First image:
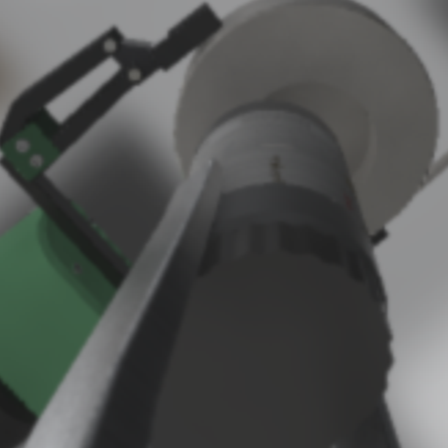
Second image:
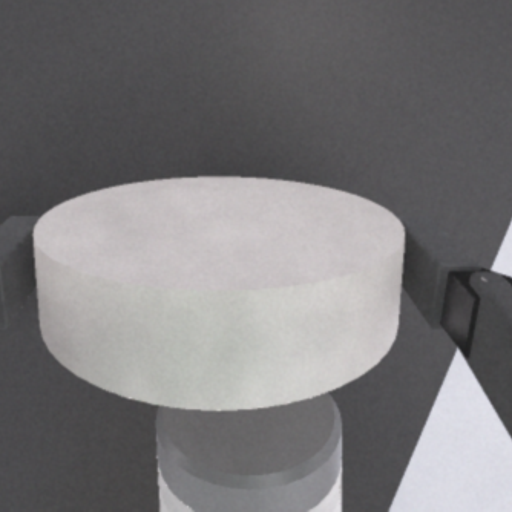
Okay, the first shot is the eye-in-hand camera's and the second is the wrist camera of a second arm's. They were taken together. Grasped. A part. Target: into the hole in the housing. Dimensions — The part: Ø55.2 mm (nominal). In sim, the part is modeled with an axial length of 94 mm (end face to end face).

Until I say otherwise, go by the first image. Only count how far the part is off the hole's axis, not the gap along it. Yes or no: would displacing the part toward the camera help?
No
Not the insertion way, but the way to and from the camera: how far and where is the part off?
7.2 mm too close to the camera
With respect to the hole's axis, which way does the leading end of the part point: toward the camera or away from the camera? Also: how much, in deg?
0.9° away
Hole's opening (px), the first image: [308, 148]
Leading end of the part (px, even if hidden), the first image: [268, 171]
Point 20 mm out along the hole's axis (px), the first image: [314, 170]
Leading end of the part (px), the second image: [247, 406]
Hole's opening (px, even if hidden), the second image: [202, 301]
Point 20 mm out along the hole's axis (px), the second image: [203, 358]
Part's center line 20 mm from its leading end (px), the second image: [248, 465]
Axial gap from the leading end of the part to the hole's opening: 28.2 mm
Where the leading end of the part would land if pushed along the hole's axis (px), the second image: [248, 319]
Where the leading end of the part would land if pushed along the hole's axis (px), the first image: [265, 140]
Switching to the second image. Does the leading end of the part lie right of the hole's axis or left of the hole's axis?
Right
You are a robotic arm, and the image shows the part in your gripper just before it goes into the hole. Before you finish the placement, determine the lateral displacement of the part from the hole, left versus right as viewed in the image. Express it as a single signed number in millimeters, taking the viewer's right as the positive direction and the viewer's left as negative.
+13.8 mm
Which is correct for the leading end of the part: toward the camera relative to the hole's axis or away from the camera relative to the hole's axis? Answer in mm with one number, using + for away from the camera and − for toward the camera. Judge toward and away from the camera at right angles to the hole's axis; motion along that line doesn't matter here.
-11.4
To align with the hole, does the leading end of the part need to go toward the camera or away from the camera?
Away
